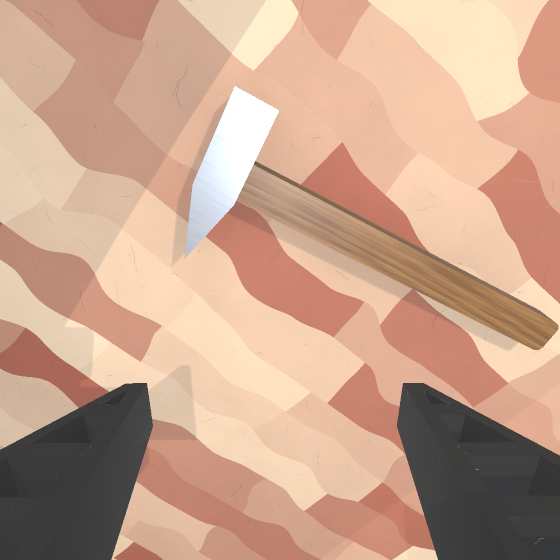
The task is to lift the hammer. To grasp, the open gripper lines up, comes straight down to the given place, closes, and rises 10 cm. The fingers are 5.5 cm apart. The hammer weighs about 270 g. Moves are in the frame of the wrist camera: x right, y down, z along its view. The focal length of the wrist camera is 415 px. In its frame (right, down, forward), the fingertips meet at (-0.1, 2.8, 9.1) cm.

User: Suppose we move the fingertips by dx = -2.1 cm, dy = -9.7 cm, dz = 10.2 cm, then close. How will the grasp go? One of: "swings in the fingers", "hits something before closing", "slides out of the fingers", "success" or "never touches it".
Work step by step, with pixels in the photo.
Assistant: Open fingertips: (174, 131) and (292, 131)
Their height above the table: 1.4 cm
Way in: clear.
The fingers overlap it by 0.8 cm from their tips.
Width at the pads: 2.9 cm
Once gripped, the pads press on it head-on.
Weight: about 270 g
Center of mass: (253, 179), 2.3 cm horizontally from the middle of where it's gripped
The pads can hold that.
Answer: success

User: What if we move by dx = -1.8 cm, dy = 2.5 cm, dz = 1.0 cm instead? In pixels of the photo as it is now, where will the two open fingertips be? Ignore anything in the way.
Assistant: (90, 494) and (315, 493)
